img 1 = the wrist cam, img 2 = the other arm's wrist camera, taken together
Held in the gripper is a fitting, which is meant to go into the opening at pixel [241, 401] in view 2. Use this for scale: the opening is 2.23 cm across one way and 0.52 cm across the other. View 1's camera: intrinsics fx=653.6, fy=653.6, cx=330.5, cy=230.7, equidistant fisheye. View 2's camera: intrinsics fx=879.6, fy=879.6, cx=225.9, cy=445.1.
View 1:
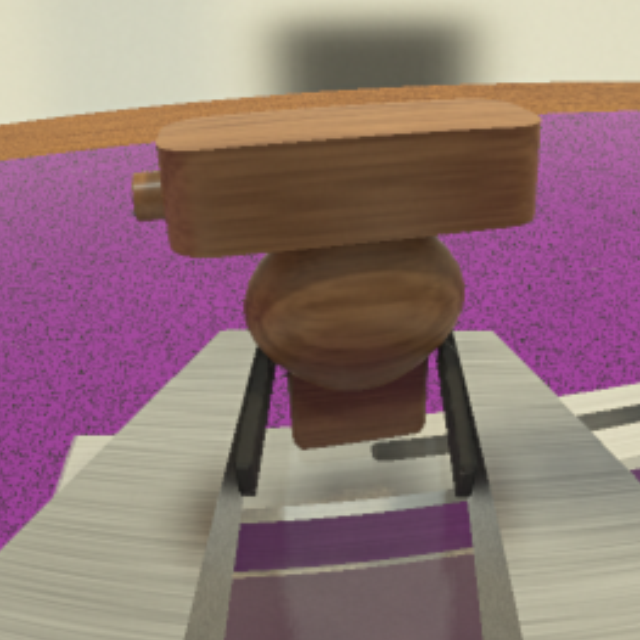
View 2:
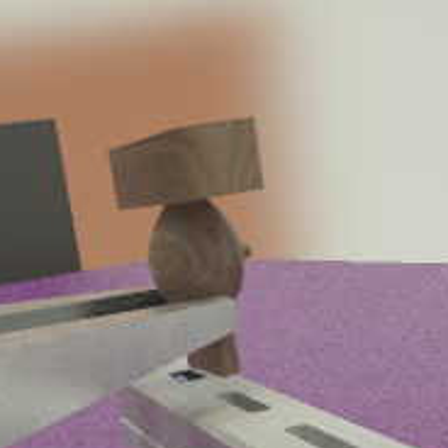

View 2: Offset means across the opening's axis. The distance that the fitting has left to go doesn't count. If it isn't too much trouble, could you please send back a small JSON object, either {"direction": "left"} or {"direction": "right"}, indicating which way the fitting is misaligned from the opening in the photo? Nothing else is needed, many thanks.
{"direction": "left"}
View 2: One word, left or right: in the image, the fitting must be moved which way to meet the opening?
right
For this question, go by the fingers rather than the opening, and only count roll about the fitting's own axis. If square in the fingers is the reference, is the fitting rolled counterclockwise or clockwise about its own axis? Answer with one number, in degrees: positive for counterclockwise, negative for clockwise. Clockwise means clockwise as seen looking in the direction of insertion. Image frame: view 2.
11
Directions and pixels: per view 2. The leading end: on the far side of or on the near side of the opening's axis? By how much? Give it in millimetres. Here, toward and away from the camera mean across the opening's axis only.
12 mm to the far side
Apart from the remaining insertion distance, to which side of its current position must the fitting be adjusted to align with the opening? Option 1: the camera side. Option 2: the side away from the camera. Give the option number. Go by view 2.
1
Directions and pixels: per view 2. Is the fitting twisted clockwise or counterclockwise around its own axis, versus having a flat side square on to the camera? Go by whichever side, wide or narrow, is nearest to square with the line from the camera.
counterclockwise
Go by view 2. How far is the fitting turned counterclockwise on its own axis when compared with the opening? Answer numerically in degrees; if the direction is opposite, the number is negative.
4
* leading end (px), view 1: (359, 433)
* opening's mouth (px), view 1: (435, 445)
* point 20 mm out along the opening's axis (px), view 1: (442, 347)
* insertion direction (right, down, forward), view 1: [0.03, 0.93, 0.37]
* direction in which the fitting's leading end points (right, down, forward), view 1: [0.04, 0.92, 0.38]
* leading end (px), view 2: (213, 369)
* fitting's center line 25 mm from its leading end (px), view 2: (195, 260)
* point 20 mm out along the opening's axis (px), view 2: (229, 310)
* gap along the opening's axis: 5 mm
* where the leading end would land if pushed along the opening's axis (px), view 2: (216, 392)
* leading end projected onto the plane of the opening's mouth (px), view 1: (359, 457)
